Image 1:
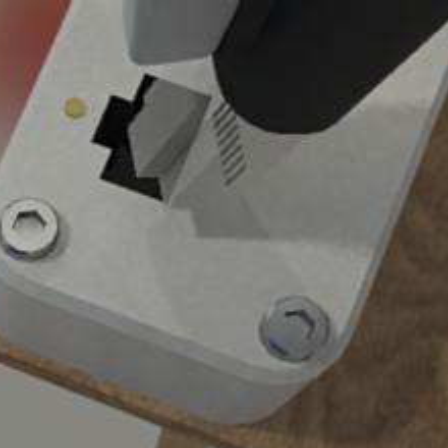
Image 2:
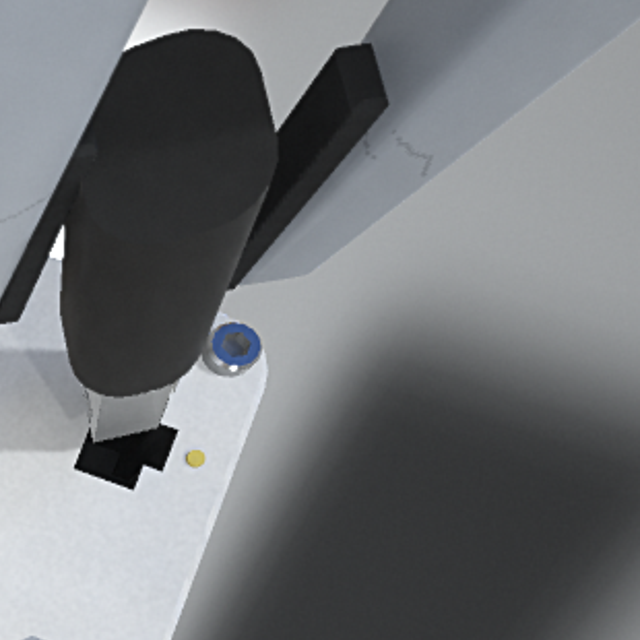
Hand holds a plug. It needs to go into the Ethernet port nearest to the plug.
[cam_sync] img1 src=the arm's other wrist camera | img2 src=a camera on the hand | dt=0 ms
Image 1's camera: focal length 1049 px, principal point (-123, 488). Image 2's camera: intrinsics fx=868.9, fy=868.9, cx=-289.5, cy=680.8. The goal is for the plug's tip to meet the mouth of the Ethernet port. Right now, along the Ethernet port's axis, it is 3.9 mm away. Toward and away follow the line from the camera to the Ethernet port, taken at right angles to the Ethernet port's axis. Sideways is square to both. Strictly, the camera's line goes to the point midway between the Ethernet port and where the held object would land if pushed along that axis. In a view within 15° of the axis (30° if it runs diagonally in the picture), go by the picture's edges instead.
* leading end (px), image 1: (185, 153)
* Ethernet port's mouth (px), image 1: (156, 137)
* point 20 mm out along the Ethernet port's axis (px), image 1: (201, 13)
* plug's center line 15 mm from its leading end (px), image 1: (272, 55)
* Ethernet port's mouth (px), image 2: (121, 433)
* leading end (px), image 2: (115, 387)
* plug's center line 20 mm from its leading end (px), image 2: (135, 296)
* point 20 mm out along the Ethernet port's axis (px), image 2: (204, 338)
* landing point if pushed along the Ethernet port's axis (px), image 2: (102, 404)
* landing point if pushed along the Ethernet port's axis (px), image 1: (176, 172)
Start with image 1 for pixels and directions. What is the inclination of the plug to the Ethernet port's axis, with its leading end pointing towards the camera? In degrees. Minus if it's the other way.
+9
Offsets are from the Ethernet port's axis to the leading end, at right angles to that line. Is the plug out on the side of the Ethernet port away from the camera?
No
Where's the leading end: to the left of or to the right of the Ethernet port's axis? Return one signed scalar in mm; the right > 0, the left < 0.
+3
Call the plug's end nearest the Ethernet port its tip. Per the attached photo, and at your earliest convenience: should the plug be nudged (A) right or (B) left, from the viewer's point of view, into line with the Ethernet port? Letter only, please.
B
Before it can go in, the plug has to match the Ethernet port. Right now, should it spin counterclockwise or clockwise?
clockwise
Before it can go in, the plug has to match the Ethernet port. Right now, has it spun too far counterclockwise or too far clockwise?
counterclockwise
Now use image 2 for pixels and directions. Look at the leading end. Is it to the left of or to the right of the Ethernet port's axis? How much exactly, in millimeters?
4 mm left
